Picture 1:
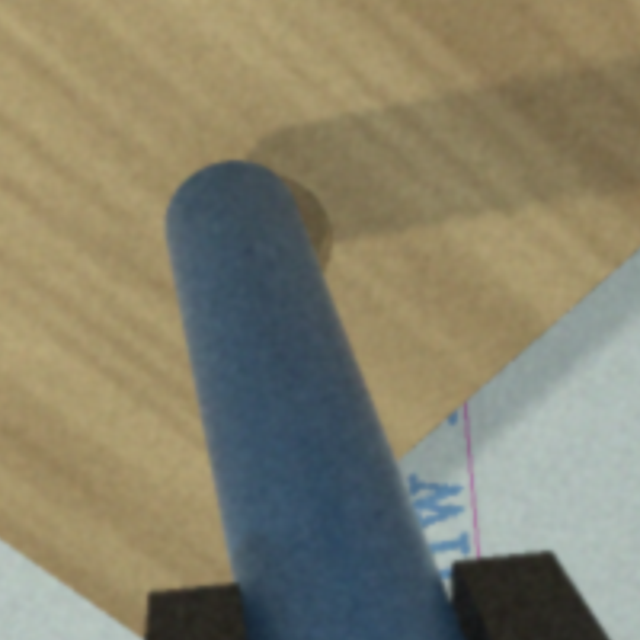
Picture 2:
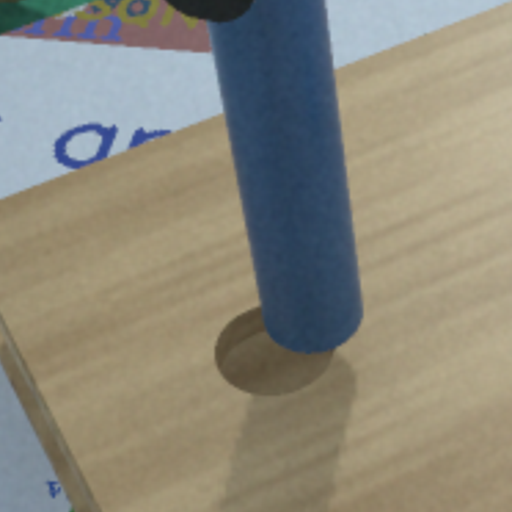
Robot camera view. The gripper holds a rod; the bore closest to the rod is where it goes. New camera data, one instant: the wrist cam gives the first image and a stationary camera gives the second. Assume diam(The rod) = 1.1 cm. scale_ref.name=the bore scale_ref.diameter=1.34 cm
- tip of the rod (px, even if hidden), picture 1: (229, 218)
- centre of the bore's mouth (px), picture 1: (254, 245)
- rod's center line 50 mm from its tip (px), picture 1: (326, 555)
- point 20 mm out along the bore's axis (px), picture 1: (271, 354)
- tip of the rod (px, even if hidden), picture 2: (314, 319)
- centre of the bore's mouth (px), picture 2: (274, 348)
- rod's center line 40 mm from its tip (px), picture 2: (273, 57)
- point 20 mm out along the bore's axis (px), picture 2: (254, 222)
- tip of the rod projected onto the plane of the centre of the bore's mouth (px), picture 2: (317, 341)
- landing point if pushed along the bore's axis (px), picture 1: (227, 201)
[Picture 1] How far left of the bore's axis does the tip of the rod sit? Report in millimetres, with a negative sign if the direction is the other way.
1.8
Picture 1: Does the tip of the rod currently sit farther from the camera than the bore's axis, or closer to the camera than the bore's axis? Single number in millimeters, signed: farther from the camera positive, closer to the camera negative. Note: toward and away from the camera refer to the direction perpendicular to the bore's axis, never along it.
-4.5
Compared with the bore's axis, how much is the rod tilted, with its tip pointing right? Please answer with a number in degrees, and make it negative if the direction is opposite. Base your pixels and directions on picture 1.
-3
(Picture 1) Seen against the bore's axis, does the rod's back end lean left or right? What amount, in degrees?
right, 3°
